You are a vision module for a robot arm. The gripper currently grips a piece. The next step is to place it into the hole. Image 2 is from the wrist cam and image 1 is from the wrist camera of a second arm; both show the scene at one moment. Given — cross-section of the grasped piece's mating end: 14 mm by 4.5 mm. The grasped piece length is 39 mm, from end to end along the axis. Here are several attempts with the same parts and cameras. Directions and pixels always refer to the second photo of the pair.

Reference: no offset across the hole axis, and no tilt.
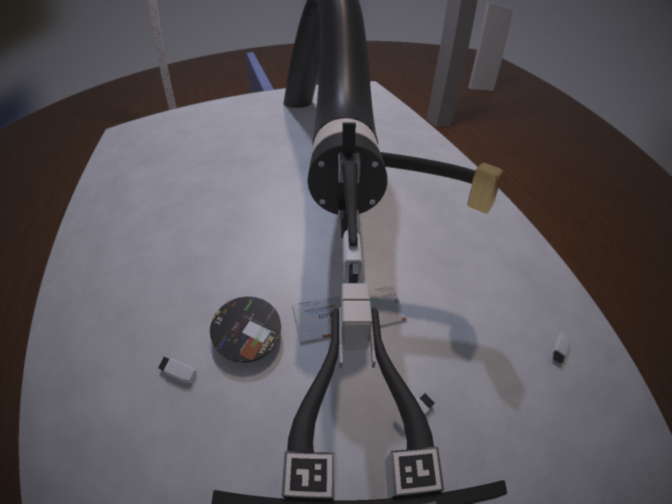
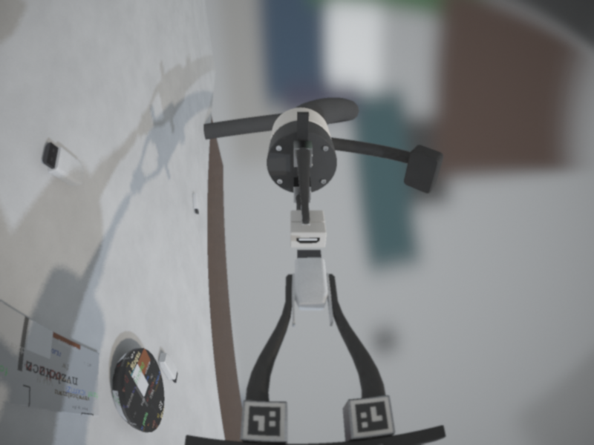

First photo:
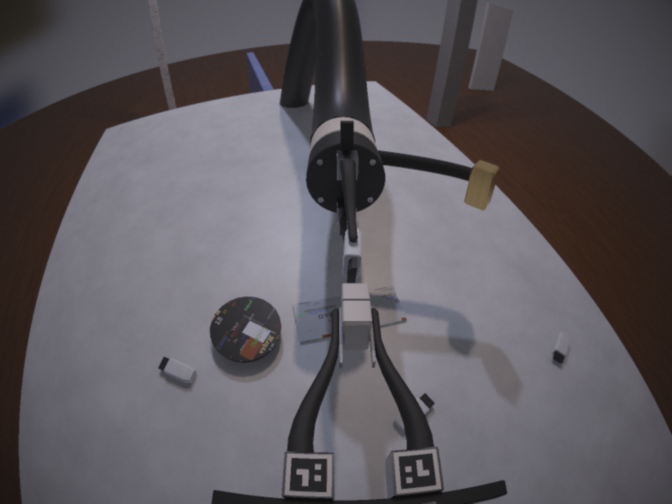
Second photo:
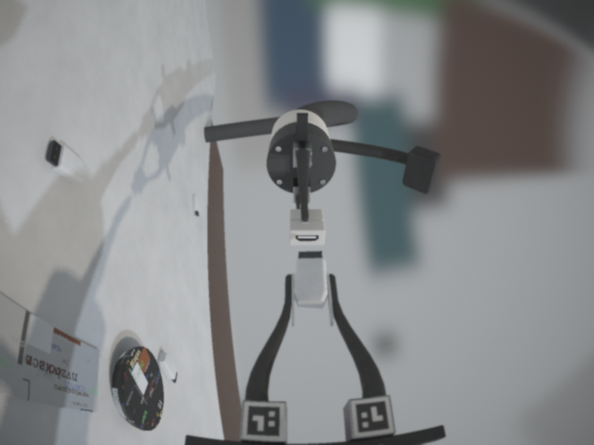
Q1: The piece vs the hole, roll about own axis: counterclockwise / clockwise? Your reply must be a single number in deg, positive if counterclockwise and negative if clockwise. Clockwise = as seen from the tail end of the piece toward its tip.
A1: +4
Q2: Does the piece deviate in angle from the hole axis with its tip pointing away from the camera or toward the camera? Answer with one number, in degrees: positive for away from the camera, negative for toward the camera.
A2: +3
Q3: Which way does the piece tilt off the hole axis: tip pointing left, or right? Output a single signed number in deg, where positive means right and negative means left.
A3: +2
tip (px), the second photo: [310, 253]
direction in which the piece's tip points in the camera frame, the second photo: [0.03, -0.58, 0.82]

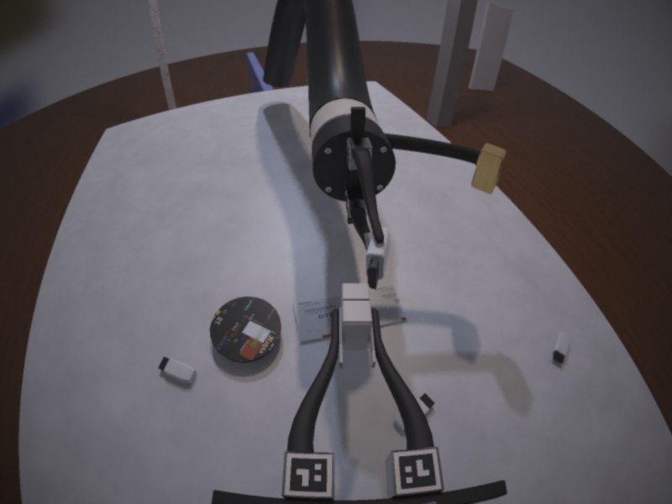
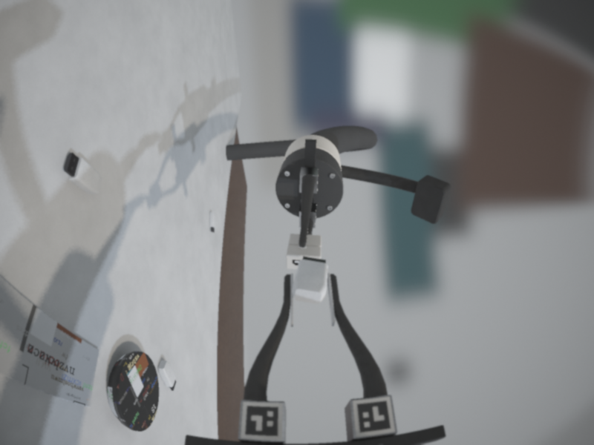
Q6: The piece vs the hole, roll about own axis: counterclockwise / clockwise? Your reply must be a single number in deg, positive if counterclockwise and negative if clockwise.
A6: -5
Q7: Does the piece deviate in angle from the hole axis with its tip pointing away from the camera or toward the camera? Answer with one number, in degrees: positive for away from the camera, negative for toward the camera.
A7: +15
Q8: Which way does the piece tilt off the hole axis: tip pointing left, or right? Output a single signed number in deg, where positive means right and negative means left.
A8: +3
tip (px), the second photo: [314, 261]
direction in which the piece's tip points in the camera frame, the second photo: [0.13, -0.32, 0.94]

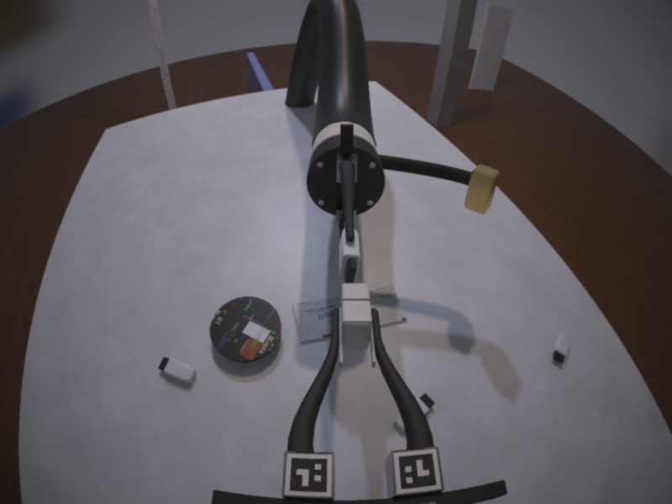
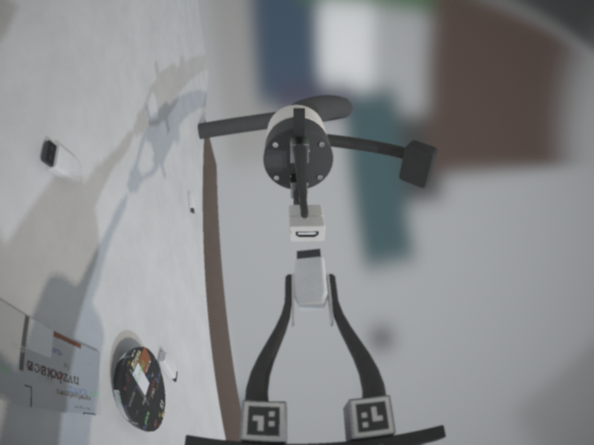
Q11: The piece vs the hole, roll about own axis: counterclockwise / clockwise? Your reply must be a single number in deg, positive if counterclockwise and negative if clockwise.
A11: +8
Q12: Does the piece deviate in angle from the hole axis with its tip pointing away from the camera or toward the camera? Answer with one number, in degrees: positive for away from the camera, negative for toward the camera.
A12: 0
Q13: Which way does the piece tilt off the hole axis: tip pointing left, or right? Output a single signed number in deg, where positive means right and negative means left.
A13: +1
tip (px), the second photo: [308, 252]
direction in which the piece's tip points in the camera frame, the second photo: [-0.01, -0.63, 0.77]
